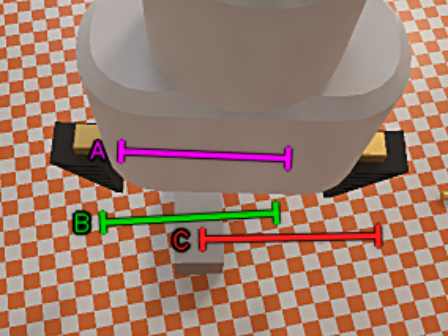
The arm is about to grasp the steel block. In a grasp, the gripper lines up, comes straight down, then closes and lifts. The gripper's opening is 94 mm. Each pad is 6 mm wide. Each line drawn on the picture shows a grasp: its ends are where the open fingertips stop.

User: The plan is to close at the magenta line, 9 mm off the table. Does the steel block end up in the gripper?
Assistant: No.
